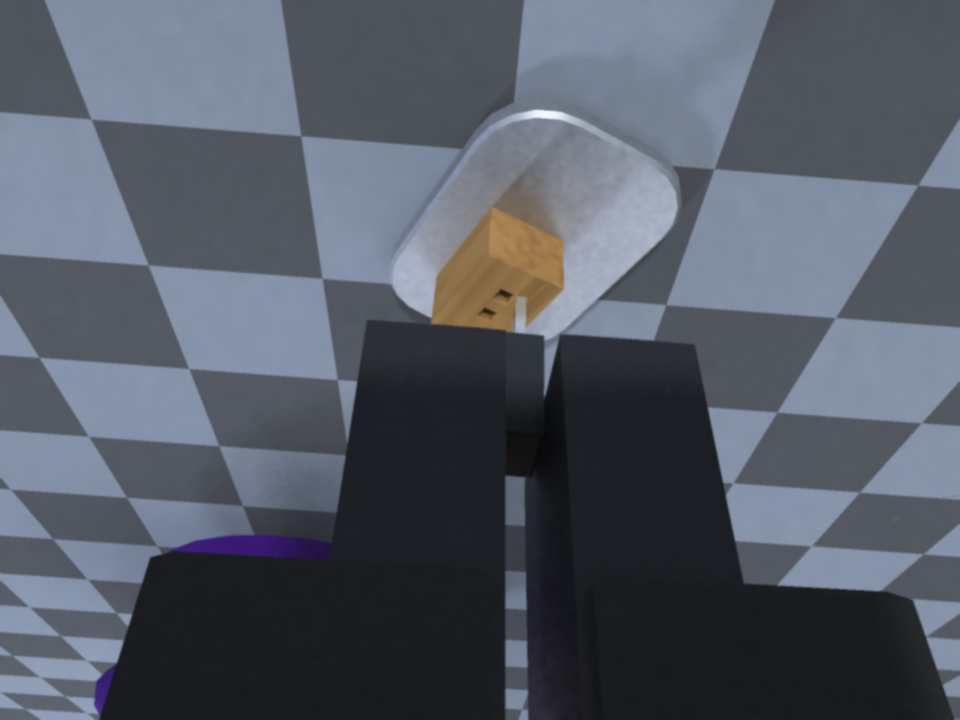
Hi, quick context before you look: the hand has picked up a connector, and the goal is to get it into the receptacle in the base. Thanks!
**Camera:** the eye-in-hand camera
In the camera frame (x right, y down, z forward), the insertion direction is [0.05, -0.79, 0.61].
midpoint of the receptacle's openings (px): (495, 306)
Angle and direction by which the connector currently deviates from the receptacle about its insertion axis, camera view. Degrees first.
25° counterclockwise
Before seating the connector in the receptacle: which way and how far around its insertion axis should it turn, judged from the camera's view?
clockwise 25°
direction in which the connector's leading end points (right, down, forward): [0.05, -0.79, 0.61]
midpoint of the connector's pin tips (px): (518, 310)
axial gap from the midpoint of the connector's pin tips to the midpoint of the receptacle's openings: 0.1 mm
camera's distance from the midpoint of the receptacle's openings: 8.7 cm
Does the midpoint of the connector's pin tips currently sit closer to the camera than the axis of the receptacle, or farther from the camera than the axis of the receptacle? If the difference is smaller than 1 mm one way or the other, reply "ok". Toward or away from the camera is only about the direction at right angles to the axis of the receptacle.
ok
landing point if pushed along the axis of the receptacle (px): (518, 309)
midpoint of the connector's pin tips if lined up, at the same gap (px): (495, 307)
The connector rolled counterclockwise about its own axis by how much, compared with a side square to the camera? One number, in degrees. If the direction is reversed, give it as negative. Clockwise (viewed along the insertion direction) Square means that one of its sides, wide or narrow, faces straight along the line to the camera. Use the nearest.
-6
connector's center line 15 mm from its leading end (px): (514, 428)
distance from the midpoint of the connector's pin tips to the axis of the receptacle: 2.6 mm
